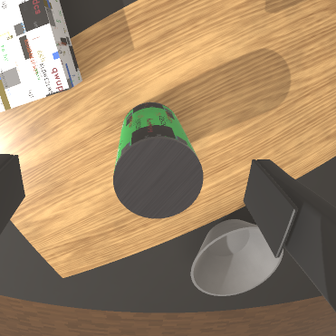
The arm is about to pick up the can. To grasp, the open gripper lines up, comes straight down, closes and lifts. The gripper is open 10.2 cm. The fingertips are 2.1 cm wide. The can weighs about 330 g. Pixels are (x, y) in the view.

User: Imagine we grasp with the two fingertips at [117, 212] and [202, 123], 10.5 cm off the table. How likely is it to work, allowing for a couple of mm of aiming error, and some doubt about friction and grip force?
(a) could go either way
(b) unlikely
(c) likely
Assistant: c
